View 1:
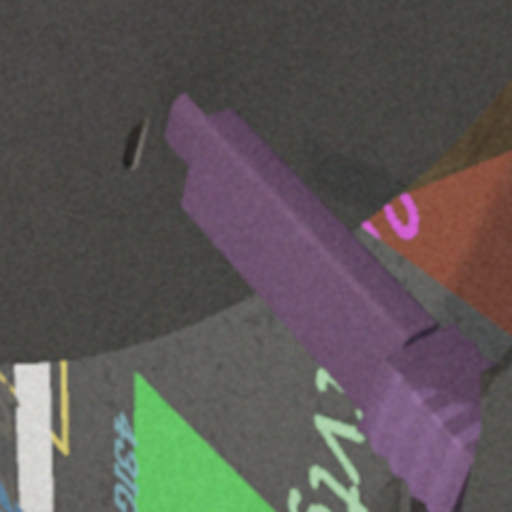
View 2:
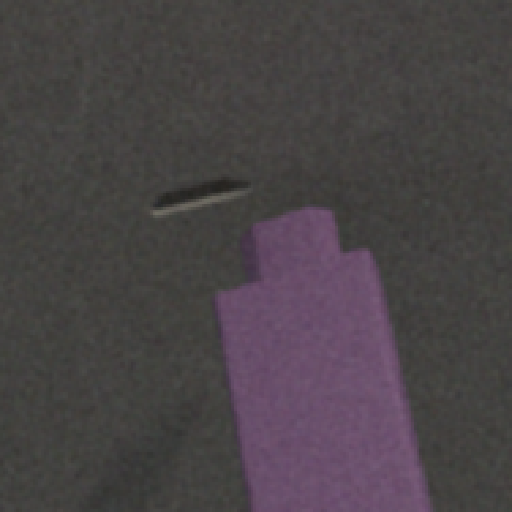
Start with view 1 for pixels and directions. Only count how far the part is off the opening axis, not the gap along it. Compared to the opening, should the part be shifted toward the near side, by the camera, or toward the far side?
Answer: Toward the far side, 3.3 mm.

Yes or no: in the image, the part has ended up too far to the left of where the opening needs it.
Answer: No

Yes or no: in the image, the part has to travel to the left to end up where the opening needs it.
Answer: Yes

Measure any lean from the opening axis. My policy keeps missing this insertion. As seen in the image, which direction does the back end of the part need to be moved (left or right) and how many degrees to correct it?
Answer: Left, 4 degrees

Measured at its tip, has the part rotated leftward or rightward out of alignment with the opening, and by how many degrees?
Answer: Leftward, 4°

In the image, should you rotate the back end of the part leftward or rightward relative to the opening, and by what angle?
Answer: Leftward, 4°

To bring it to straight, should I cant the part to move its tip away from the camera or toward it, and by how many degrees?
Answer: Tip toward the camera, 5°
